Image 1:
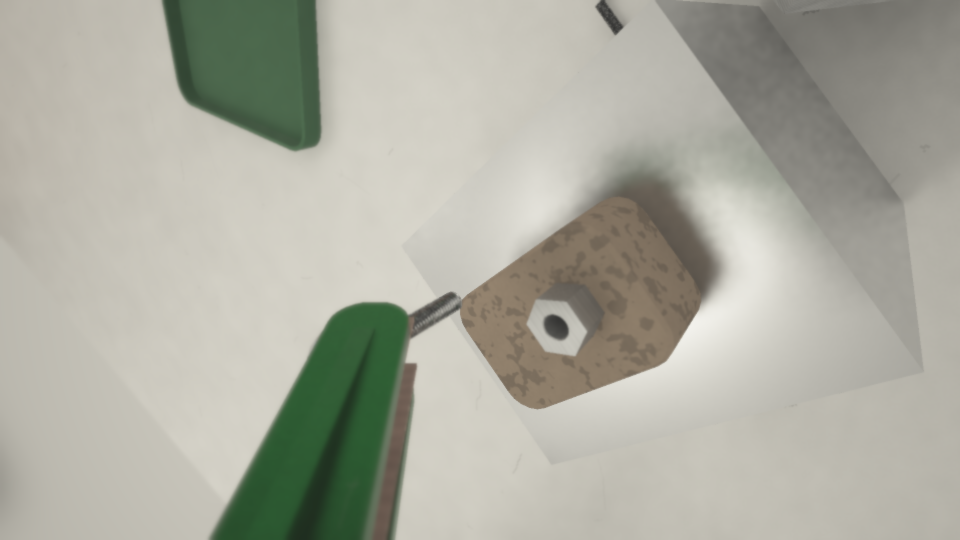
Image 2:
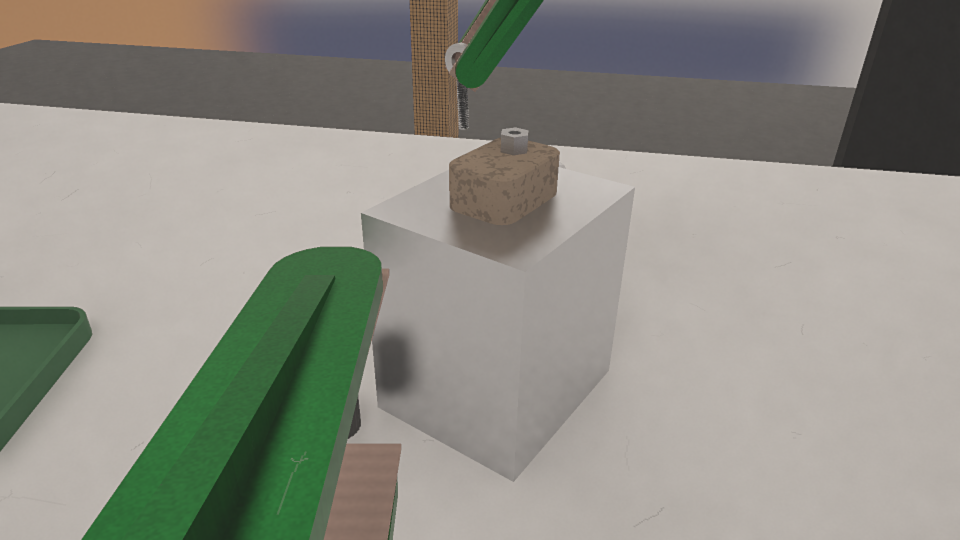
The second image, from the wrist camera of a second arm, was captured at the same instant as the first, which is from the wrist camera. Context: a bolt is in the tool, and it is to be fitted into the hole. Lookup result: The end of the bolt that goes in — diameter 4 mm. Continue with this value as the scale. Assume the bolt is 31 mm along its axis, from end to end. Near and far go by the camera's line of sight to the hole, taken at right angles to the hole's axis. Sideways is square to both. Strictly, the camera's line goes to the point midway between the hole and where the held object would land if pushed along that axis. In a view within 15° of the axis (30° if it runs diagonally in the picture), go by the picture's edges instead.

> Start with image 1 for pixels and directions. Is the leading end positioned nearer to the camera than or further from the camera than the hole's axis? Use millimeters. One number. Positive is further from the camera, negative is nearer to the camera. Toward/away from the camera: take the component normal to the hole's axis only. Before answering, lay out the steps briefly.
Image 1: leading end at [454, 300], hole at [555, 327]
Image 2: leading end at [463, 128], hole at [514, 132]
Let g be the gap along the axis, d the offset away from image 1's camera, and s the offset downward in image 1
s ≈ -14.8 mm
In image 1 it looks 10.0 mm out along the axis: 0.65 g + 0.75 d + 0.1 s = 10.0
In image 2 it looks 1.0 mm out along the axis: 0.95 g - 0.29 d - 0.15 s = 1.0
Solving: g = 2.7 mm, d = 13.0 mm
Answer: 13.0

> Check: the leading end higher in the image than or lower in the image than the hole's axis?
Higher
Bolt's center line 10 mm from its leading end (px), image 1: [417, 322]
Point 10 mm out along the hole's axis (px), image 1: [525, 356]
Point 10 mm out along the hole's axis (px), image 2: [515, 106]
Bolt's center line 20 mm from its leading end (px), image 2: [461, 73]
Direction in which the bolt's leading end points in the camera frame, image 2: [0.03, 0.87, 0.49]
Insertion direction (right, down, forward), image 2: [-0.01, 0.86, 0.51]
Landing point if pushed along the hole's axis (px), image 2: [463, 134]
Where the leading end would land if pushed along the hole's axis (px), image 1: [463, 294]
